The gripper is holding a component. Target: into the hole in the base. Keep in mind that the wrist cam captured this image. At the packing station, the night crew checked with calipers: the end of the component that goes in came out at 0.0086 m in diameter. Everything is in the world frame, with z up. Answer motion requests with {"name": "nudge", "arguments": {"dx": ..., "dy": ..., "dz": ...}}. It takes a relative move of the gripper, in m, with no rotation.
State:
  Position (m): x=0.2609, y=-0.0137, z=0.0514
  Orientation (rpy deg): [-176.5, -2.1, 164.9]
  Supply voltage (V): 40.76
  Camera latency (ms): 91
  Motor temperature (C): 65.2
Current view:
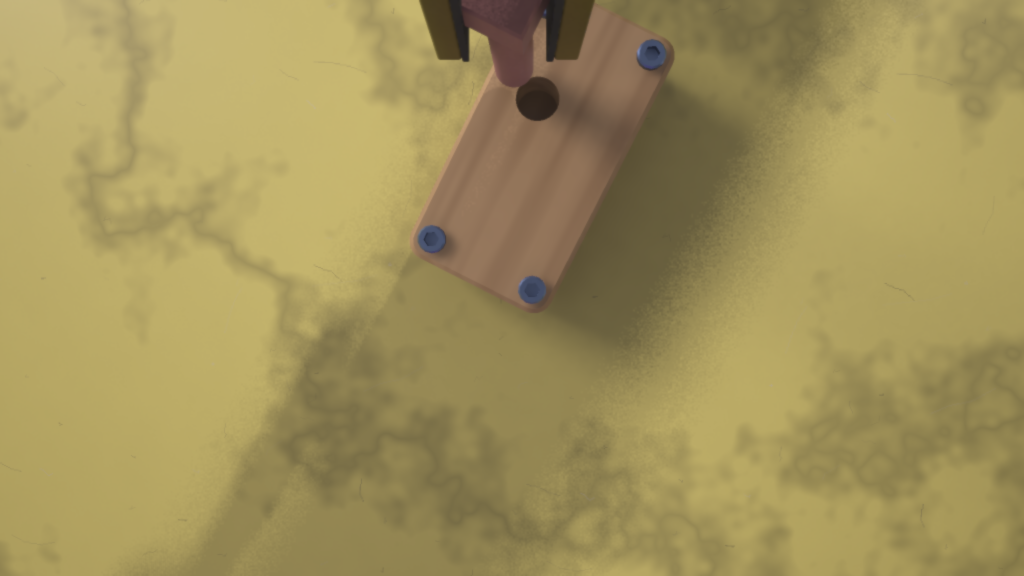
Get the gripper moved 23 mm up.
{"name": "nudge", "arguments": {"dx": 0.0000, "dy": 0.0000, "dz": 0.0230}}

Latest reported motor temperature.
65.2 C
